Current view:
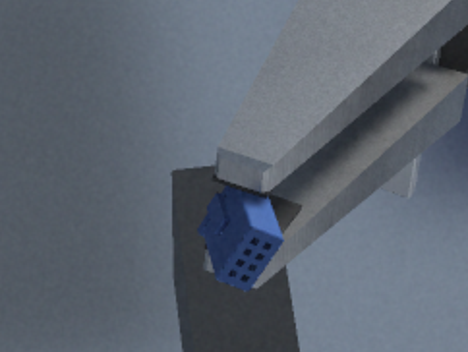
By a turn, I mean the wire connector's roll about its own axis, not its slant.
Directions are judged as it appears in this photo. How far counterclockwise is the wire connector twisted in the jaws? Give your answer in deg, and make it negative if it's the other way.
-24.9

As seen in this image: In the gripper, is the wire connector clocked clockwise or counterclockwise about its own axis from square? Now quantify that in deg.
clockwise, 24.9°

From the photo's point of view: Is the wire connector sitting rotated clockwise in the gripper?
yes

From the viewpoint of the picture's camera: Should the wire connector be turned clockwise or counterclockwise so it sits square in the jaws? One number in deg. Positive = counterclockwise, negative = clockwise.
+24.9

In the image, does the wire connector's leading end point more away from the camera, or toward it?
toward
